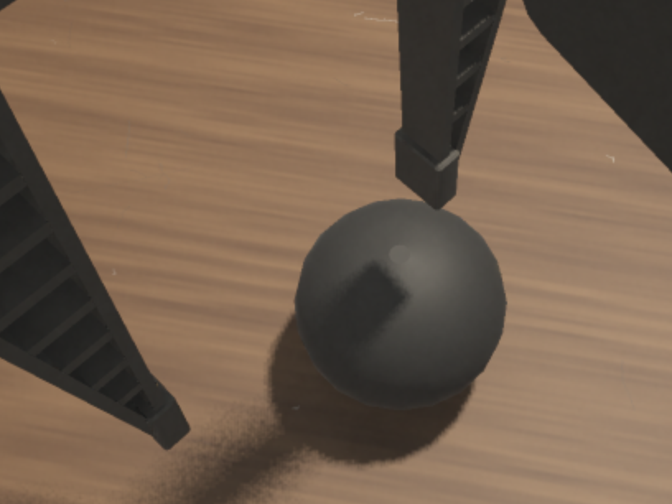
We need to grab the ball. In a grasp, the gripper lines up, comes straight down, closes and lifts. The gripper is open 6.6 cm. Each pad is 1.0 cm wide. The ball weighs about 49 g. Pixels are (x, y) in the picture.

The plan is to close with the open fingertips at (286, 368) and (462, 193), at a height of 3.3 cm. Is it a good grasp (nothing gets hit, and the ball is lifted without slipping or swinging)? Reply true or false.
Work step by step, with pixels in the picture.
Way in: clear.
The fingers overlap it by 2.1 cm from their tips.
Width at the pads: 5.0 cm
Once gripped, the pads press on it about 10° from head-on.
Weight: about 49 g
Center of mass: (400, 304), 0.7 cm horizontally from the middle of where it's gripped
The pads can hold that.
Answer: true
